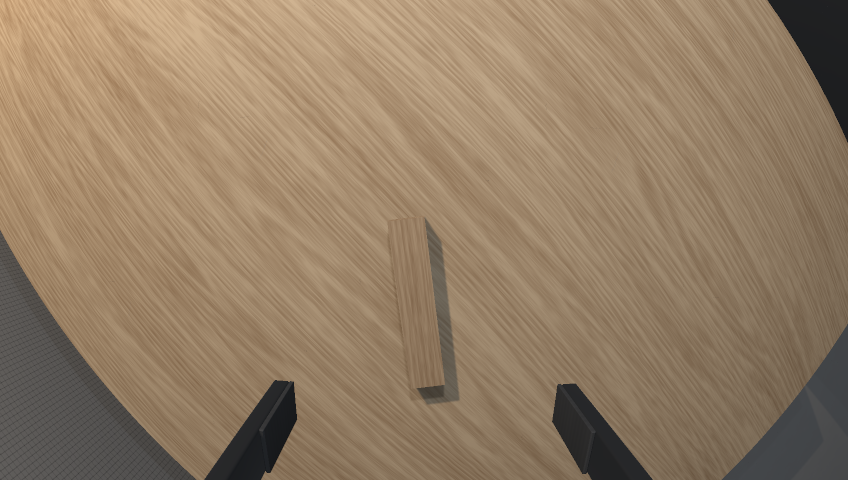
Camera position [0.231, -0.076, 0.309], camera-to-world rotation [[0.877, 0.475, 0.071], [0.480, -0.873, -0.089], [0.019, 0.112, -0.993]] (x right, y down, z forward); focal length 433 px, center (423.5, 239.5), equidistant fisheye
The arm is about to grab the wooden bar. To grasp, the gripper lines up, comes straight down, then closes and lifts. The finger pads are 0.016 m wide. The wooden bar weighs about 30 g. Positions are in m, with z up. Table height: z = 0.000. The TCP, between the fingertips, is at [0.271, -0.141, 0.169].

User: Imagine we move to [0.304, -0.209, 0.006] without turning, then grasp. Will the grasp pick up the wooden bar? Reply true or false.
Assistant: false

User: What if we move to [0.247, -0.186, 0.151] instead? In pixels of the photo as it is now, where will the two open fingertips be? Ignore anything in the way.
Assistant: [223, 428] and [437, 444]

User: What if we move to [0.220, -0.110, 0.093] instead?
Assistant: [273, 239] and [458, 243]
